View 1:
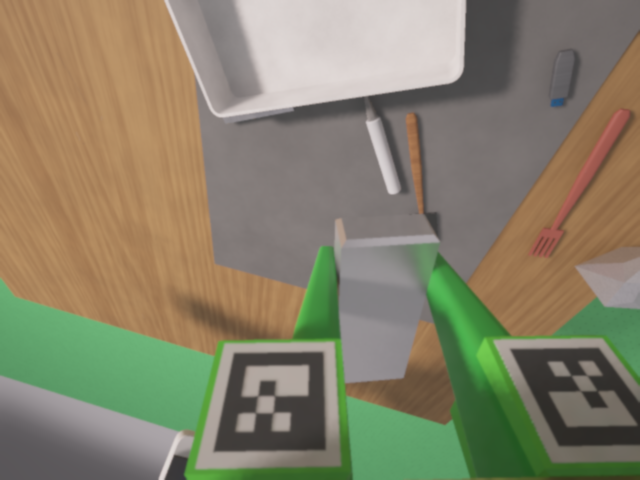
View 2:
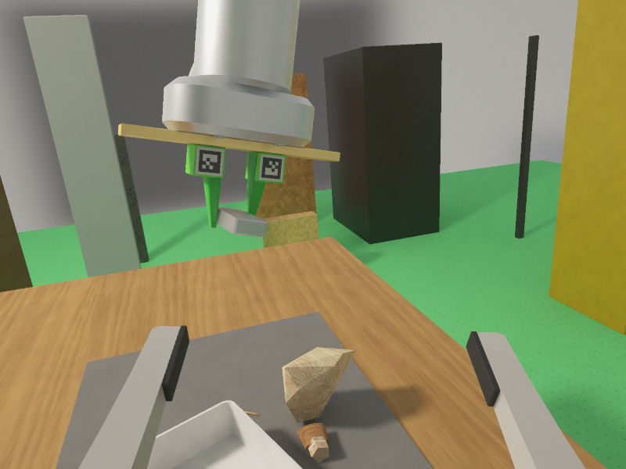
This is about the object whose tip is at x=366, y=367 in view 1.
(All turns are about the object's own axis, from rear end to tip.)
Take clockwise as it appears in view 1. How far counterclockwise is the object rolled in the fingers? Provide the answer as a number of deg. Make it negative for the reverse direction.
4
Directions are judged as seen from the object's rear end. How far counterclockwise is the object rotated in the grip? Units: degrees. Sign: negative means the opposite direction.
4
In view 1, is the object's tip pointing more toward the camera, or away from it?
Away
